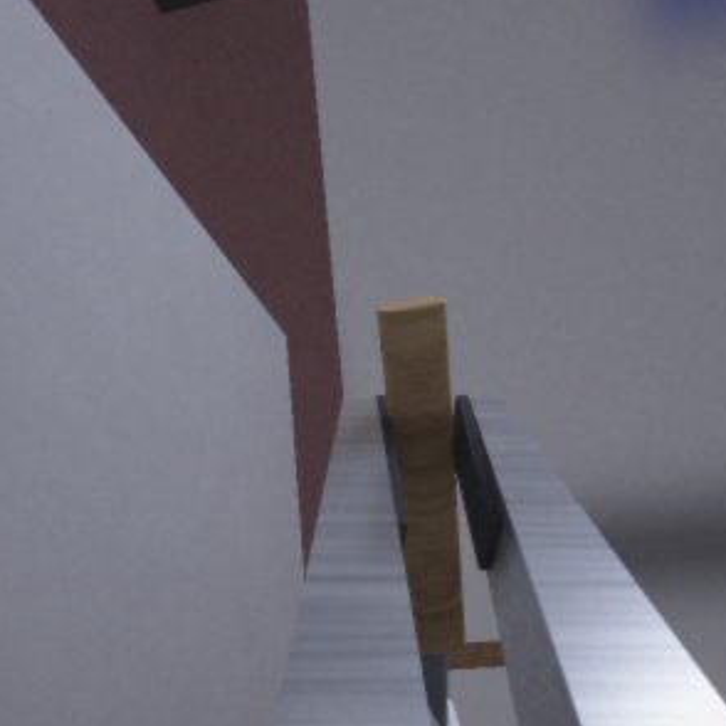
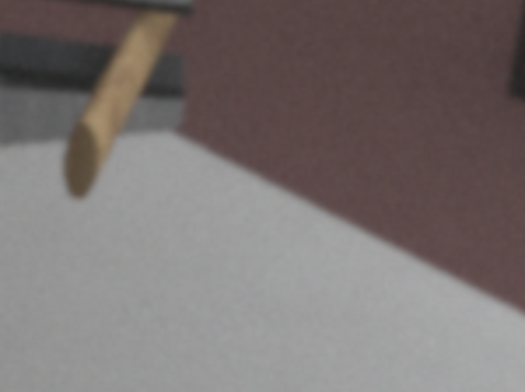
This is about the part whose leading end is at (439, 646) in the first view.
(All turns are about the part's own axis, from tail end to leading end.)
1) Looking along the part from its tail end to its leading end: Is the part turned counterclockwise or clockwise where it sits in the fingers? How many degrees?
counterclockwise, 5°
